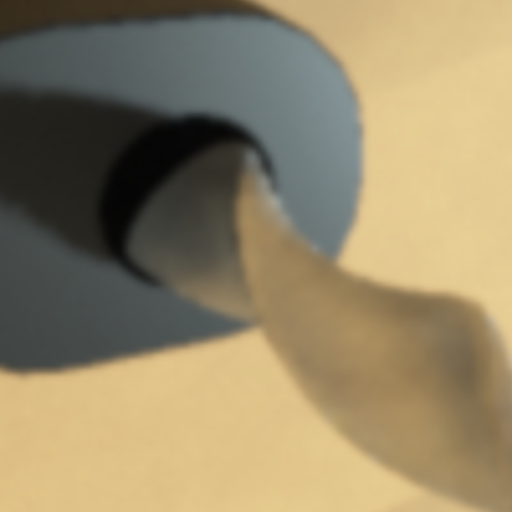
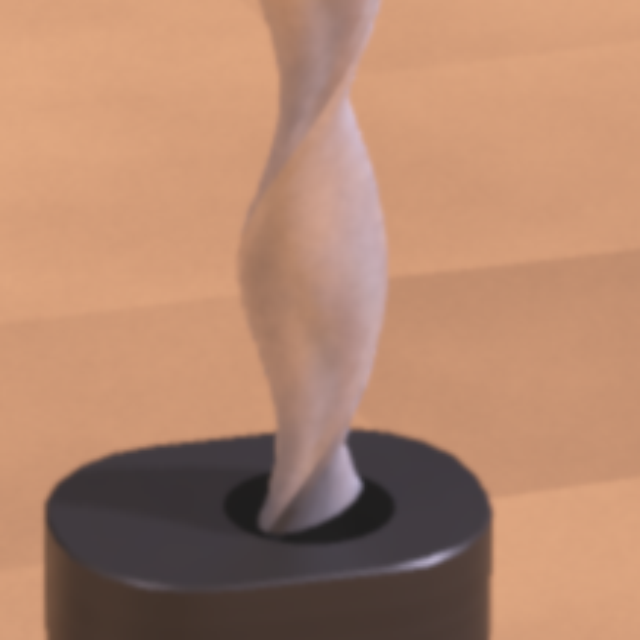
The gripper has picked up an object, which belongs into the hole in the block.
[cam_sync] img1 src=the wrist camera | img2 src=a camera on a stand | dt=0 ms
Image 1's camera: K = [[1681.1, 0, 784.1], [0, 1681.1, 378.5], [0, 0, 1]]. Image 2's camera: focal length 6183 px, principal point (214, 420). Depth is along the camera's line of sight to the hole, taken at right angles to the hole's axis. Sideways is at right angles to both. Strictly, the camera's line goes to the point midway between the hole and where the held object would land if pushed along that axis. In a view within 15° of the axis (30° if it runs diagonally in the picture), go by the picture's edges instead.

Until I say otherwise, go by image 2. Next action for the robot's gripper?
It's lined up and straight, so push it straight in.
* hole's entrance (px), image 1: (189, 202)
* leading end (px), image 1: (190, 203)
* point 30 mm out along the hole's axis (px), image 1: (415, 373)
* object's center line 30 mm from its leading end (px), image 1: (417, 374)
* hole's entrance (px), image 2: (309, 506)
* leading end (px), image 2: (309, 504)
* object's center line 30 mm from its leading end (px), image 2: (312, 151)
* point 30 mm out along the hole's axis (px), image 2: (312, 153)
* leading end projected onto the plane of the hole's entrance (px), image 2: (309, 506)
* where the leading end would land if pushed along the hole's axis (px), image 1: (190, 202)

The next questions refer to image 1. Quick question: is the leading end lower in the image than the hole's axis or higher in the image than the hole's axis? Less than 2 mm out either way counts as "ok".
ok
